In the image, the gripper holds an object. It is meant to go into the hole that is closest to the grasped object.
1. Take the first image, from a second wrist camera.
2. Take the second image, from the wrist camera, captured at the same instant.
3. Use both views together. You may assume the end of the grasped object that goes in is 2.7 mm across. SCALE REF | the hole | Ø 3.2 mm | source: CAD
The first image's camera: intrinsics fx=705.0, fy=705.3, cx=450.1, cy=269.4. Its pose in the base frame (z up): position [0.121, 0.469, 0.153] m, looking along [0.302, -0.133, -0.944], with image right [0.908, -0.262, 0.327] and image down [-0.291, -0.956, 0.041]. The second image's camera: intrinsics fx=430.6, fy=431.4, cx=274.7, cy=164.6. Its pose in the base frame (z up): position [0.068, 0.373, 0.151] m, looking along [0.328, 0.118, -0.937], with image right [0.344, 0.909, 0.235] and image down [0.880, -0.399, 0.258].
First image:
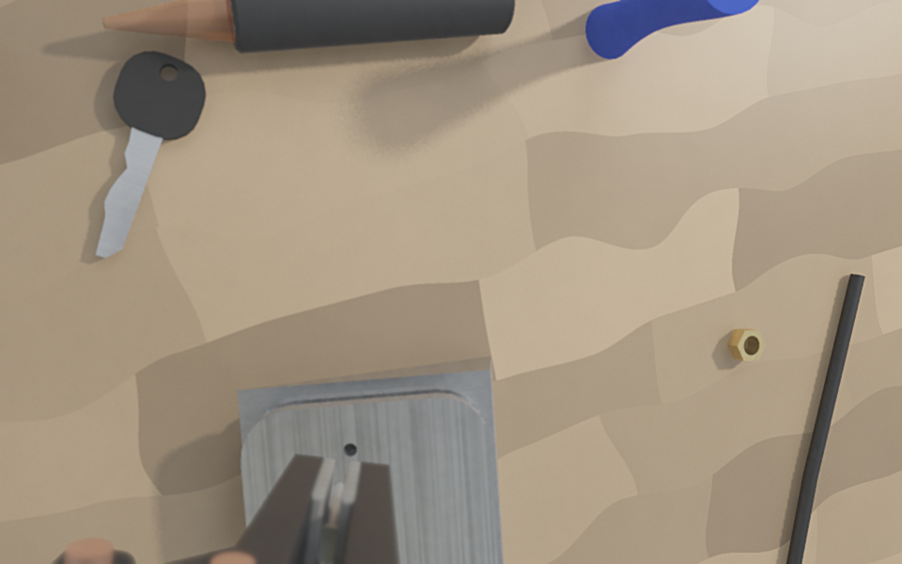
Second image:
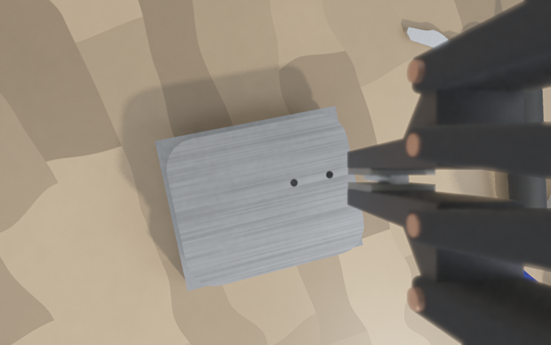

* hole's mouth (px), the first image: [350, 449]
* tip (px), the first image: [340, 483]
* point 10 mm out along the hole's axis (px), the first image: [347, 464]
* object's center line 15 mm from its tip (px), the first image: [334, 515]
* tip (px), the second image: [363, 176]
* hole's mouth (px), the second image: [329, 174]
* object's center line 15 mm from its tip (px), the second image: [382, 178]
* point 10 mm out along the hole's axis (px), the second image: [337, 175]
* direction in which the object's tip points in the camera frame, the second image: [-0.19, -0.01, 0.98]
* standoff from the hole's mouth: 29.1 mm
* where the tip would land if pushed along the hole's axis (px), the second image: [336, 174]
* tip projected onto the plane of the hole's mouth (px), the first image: [351, 438]
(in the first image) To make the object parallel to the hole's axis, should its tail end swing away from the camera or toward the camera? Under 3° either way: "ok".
ok
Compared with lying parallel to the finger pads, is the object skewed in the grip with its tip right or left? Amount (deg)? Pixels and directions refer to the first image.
1° left
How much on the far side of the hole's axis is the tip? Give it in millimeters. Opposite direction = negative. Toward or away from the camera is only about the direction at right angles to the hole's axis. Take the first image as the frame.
-2.7
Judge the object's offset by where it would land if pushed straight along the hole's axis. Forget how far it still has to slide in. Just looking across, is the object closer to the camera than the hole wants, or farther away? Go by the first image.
closer
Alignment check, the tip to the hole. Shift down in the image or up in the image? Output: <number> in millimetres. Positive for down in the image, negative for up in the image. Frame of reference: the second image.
0.4
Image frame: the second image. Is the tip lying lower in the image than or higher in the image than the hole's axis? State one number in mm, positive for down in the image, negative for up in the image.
-0.4
